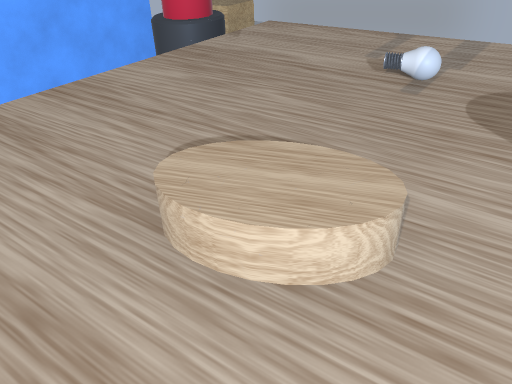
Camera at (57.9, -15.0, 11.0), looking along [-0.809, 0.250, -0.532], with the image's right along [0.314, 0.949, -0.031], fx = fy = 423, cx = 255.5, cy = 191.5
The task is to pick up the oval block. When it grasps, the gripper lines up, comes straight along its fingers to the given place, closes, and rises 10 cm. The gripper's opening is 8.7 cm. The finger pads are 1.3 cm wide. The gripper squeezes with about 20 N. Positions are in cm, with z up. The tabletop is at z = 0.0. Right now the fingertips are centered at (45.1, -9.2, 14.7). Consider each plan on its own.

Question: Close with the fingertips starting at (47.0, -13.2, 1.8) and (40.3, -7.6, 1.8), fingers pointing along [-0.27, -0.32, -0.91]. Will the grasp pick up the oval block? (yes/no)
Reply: yes

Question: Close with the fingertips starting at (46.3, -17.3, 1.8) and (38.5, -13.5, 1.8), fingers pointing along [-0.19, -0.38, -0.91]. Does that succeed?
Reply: No

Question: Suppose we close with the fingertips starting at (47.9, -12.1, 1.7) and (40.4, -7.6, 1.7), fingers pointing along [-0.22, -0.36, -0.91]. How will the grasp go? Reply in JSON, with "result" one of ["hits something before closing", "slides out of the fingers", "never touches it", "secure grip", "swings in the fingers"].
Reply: {"result": "secure grip"}

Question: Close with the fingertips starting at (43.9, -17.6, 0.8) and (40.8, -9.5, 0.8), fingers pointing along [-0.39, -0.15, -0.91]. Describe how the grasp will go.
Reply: A finger hits the oval block on the way in.

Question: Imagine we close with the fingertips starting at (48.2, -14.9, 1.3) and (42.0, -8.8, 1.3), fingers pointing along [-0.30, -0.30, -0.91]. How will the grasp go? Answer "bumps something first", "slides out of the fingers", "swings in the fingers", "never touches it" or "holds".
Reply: bumps something first
